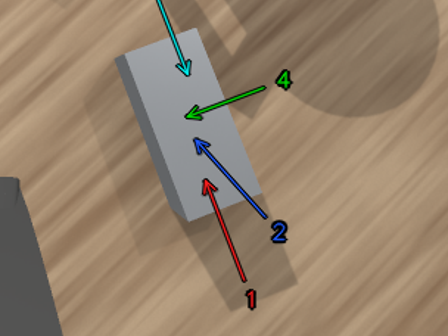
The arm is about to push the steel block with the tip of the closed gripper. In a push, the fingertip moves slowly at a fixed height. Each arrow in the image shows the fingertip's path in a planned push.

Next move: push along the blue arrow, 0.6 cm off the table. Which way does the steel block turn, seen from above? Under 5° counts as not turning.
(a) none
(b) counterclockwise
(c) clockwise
a
